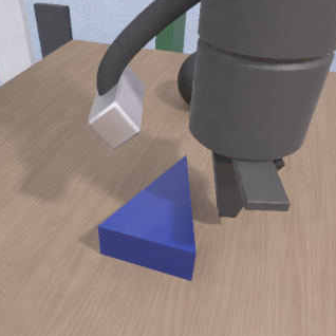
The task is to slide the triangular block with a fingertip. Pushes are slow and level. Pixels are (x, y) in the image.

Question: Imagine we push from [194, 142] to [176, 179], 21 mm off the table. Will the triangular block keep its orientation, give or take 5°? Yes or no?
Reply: Yes
